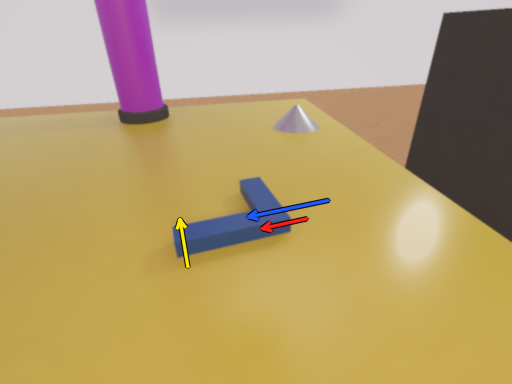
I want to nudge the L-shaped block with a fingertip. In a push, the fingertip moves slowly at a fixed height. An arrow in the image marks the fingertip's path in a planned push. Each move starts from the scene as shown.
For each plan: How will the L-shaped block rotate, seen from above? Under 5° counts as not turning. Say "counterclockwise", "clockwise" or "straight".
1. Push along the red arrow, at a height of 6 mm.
clockwise
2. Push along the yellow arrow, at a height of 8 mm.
clockwise
